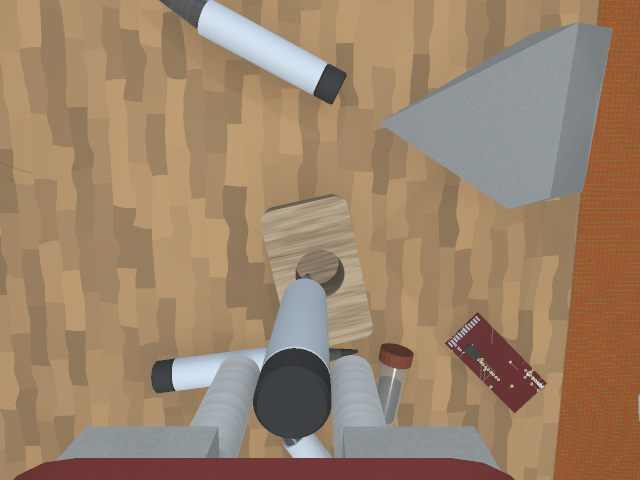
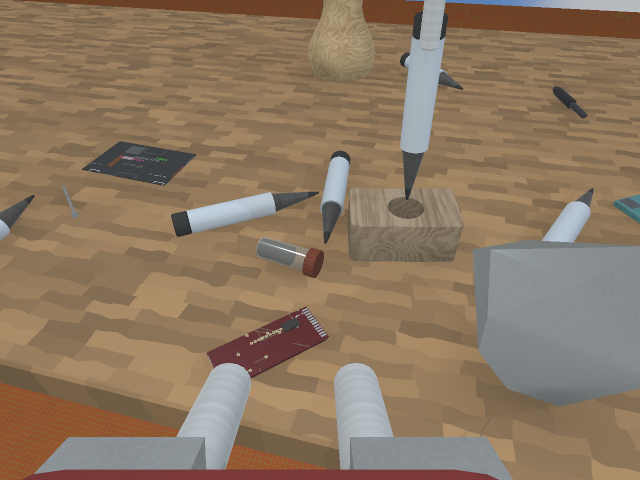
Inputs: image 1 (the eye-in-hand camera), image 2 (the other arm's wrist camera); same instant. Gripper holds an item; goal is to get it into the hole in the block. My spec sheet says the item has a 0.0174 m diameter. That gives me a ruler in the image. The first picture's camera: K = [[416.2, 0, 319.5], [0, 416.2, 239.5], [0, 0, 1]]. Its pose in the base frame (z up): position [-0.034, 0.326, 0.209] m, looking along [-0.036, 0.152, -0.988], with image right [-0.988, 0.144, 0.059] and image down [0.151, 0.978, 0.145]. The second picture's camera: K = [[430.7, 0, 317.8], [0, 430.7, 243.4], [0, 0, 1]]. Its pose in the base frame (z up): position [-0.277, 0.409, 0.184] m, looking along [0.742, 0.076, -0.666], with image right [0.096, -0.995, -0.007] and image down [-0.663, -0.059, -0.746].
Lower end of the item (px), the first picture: [307, 275]
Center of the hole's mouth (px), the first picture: [320, 274]
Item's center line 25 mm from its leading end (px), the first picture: [305, 290]
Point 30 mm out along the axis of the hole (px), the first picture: [324, 289]
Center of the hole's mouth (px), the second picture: [405, 207]
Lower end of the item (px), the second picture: [406, 199]
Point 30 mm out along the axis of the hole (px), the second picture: [411, 169]
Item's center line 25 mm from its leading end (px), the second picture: [411, 166]
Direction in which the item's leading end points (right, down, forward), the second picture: [0.01, 0.79, 0.62]
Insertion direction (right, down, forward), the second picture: [0.01, 0.75, 0.67]
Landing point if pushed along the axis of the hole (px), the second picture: [406, 202]
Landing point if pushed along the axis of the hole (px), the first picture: [307, 274]
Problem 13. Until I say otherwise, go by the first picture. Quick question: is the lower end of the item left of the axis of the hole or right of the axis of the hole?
Left
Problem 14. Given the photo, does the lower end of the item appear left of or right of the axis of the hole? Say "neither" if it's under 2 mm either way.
Left
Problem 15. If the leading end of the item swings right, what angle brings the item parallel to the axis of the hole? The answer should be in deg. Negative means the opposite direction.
-3
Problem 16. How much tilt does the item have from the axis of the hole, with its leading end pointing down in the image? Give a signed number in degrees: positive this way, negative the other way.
-1
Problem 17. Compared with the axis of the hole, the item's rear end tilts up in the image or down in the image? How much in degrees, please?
Down, 1°
